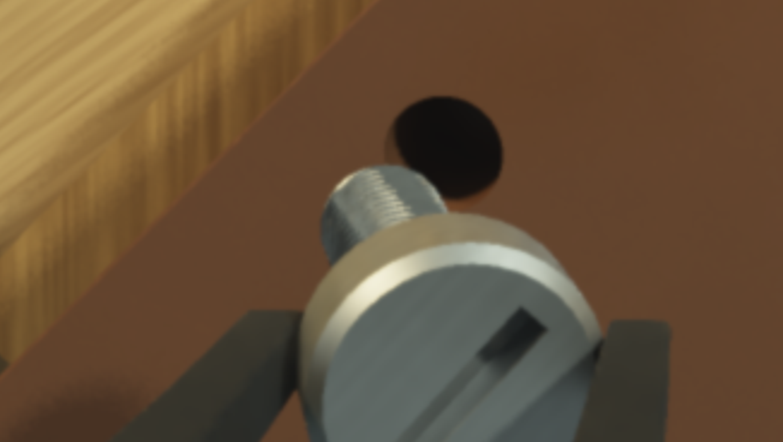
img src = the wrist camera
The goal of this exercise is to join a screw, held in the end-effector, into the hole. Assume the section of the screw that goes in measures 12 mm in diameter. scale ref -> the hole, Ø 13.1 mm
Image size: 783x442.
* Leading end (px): [381, 223]
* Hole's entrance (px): [443, 154]
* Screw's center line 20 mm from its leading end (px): [411, 286]
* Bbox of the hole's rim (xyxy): [384, 96, 502, 212]
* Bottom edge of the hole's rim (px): [444, 212]
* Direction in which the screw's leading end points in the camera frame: [-0.31, -0.15, 0.94]
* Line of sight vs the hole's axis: 16.5°
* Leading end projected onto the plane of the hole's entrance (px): [436, 151]
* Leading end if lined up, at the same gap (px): [390, 226]
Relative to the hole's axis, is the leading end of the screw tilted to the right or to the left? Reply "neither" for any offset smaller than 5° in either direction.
Left
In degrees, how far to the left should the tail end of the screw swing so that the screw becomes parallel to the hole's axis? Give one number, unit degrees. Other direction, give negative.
+18.5
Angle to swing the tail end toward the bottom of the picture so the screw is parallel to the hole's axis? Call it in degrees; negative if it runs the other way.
-1.3
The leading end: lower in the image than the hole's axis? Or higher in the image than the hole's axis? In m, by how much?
0.0003 m higher
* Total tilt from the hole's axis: 18.6°
